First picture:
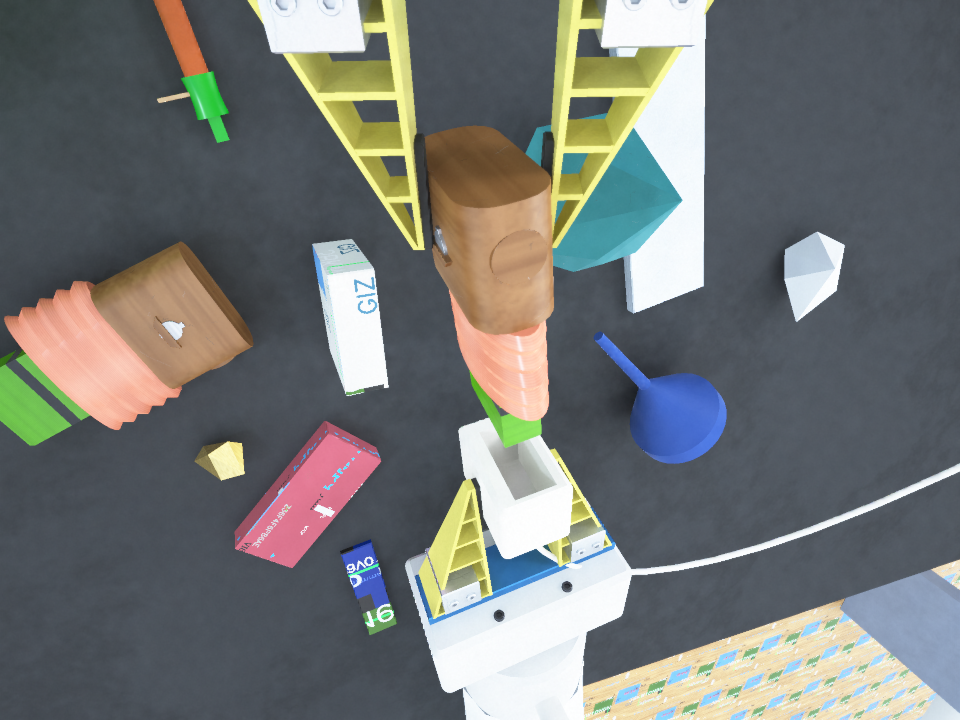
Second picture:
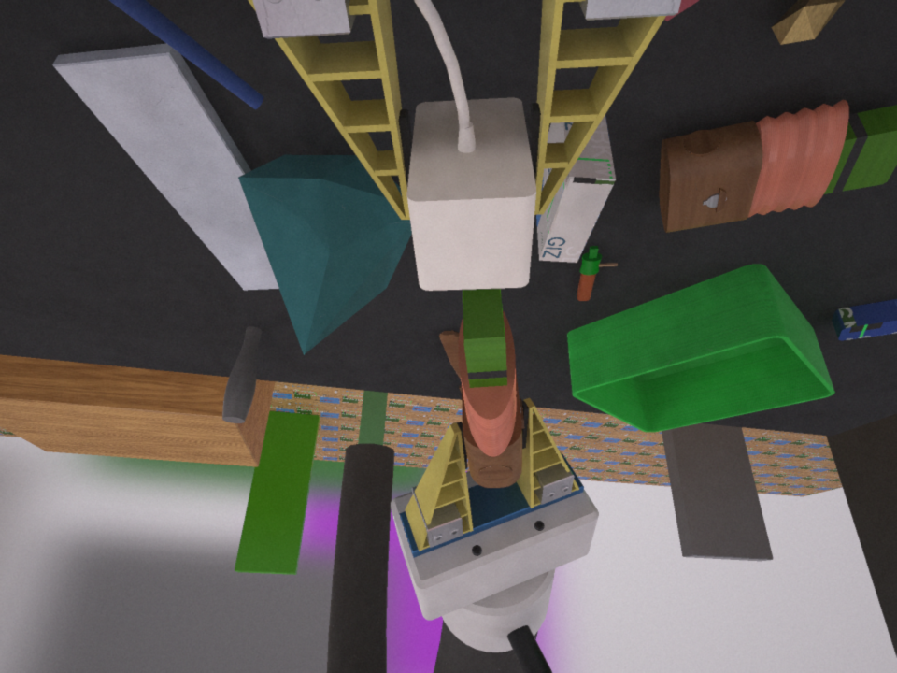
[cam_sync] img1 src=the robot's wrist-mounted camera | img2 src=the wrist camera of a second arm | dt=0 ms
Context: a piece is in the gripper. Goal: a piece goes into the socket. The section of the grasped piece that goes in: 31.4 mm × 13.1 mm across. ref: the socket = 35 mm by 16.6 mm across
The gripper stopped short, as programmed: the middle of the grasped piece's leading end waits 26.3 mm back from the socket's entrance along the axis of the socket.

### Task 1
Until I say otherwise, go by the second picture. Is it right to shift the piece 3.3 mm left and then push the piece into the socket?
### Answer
Not yet. Tilt the piece's rear end 3° left, pivoting on its tip. Then make that move, and slide it straight in.

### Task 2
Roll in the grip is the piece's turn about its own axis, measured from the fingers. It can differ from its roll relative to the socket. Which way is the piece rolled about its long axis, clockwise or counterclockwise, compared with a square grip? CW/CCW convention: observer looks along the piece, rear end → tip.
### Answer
counterclockwise
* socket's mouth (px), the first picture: [516, 457]
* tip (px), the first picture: [505, 411]
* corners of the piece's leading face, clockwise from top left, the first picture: [473, 389], [505, 378], [539, 435], [505, 448]
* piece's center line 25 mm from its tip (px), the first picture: [499, 358]
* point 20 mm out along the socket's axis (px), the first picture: [515, 421]
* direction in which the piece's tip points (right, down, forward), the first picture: [0.11, 0.73, 0.67]
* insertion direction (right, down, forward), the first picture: [0.06, 0.75, 0.66]
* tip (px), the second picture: [482, 303]
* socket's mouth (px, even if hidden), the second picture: [470, 242]
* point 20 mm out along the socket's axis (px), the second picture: [471, 291]
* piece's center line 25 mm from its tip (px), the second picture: [486, 350]
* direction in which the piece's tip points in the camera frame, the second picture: [-0.11, -0.65, -0.76]
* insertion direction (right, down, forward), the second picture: [-0.06, -0.64, -0.76]
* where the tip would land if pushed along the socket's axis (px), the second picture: [481, 241]
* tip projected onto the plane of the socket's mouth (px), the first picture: [507, 459]

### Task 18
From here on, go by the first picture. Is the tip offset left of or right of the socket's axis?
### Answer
left

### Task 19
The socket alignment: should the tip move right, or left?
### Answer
right
